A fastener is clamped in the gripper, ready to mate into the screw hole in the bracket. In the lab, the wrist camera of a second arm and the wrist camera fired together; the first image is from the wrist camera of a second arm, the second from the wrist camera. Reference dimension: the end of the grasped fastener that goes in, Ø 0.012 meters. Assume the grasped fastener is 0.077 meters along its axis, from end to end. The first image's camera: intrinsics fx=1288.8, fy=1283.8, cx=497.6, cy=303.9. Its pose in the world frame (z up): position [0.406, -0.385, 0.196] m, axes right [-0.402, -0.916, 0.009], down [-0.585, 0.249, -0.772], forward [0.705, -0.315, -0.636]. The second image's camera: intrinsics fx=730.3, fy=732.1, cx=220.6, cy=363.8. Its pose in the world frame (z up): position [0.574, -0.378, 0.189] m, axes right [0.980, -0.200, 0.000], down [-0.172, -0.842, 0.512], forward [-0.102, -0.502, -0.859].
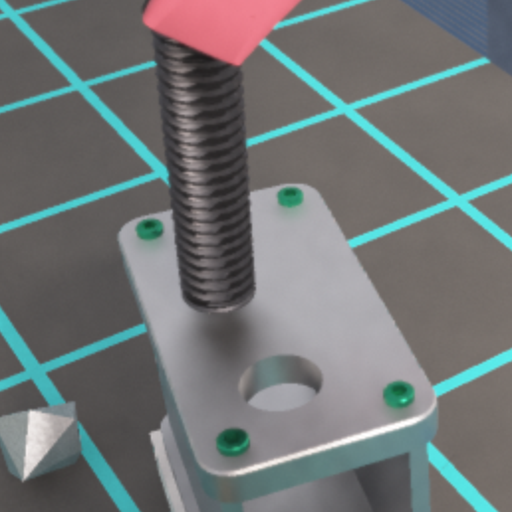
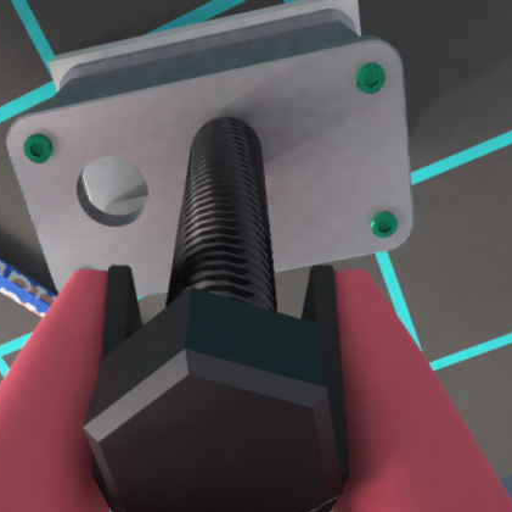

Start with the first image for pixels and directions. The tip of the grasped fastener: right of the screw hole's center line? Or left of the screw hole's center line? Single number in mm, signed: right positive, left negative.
-7.3
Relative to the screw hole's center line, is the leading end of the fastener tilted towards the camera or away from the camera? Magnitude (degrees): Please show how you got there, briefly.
If it were straight, the fastener would be seen about 52° from end-on
It's seen about 51° from end-on
Its tail end leans 52 - 51 = 1° towards the camera, so its leading end points away from the camera
=> away, 1°
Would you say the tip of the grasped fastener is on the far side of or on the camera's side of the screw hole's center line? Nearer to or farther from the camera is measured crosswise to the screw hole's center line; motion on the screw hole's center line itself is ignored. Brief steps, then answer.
The first image: leading end at [218, 292], screw hole at [281, 382]
The second image: leading end at [226, 151], screw hole at [112, 192]
Let g be the gap along the axis, d the offset away from the first image's camera, and s the offset to the right in the first image
s ≈ -7.3 mm
In the first image it looks 15.5 mm out along the axis: 0.74 g + 0.67 d + 0.02 s = 15.5
In the second image it looks 14.4 mm across the axis (right is positive): 0.89 d + 0.46 s = 14.4
Solving: g = 3.1 mm, d = 20.0 mm
=> far side
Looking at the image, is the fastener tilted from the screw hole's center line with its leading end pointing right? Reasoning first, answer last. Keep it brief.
Leading end at [218, 292]
30 mm back along its center line: [204, 131]
If it were straight, that would be at [191, 130]
The difference has a component of 12.6 px right
At about 7.11 px/mm, that's 12.6 / 7.11 = 1.8 mm
Its tail end leans asin(1.8 / 30) = 3° that way, so its leading end points left
=> no
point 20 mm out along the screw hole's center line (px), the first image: [267, 277]
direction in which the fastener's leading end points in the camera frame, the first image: [-0.07, 0.77, 0.64]
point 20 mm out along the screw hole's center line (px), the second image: [95, 233]
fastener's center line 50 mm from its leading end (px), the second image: [221, 300]
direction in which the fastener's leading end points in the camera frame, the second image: [0.01, -0.56, 0.83]
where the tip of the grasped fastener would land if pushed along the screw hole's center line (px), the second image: [225, 146]
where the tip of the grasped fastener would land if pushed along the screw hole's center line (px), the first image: [221, 307]
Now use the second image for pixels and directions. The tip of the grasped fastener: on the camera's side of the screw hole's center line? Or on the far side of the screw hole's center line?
camera's side
